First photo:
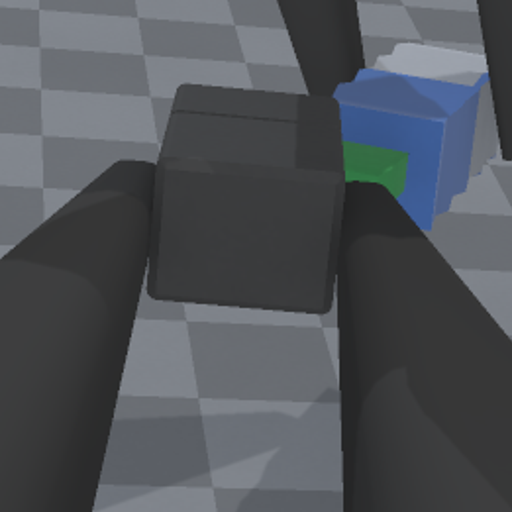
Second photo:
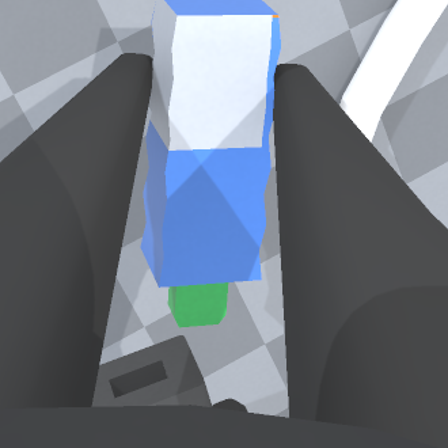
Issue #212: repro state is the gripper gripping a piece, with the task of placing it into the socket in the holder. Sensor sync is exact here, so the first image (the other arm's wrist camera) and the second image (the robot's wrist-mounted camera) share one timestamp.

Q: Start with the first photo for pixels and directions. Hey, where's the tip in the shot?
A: [349, 186]
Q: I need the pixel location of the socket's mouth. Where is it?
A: [253, 153]
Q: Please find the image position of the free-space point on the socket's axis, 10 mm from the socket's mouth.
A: [255, 124]
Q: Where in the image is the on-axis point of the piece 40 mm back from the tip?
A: [448, 98]
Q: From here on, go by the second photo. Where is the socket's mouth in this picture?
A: [138, 378]
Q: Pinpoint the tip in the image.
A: [196, 320]
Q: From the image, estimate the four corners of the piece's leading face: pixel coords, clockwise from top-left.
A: [173, 316], [212, 313], [218, 324], [179, 327]
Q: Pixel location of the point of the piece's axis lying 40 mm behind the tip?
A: [215, 23]
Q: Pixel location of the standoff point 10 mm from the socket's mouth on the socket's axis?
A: [117, 314]
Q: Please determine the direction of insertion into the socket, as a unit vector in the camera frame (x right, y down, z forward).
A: [0.22, 0.89, 0.40]
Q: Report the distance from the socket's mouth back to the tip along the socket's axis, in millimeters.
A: 3.1 mm
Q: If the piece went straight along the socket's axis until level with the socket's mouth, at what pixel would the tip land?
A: [201, 339]
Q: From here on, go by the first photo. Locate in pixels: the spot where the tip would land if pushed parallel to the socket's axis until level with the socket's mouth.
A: [350, 196]
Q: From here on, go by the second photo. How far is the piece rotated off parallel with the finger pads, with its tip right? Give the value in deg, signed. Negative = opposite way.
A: 0.0
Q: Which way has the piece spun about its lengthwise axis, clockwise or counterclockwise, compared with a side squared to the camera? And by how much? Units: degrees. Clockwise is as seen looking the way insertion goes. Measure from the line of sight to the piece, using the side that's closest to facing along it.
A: counterclockwise, 15.8°
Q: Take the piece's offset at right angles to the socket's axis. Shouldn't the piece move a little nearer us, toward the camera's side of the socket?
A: Yes
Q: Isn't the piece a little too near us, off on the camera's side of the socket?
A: No
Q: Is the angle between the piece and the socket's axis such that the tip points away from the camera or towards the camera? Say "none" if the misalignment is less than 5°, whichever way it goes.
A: none
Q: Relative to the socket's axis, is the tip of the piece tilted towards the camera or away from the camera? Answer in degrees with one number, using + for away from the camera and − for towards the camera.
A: -1.3
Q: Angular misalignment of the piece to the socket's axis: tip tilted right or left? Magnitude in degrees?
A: left, 18.1°
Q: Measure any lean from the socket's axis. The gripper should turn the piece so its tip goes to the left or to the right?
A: So the tip goes to the right.
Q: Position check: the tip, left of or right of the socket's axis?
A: right
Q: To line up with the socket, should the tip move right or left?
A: left
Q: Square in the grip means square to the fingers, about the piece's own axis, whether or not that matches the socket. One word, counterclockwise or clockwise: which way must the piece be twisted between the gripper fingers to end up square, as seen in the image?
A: clockwise
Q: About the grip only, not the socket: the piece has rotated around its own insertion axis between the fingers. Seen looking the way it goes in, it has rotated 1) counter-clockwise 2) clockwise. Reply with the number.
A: 1
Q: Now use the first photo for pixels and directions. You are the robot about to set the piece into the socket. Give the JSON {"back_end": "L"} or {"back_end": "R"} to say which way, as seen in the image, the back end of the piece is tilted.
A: {"back_end": "R"}
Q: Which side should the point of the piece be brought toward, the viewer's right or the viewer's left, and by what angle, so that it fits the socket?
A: The viewer's right, 18.0°
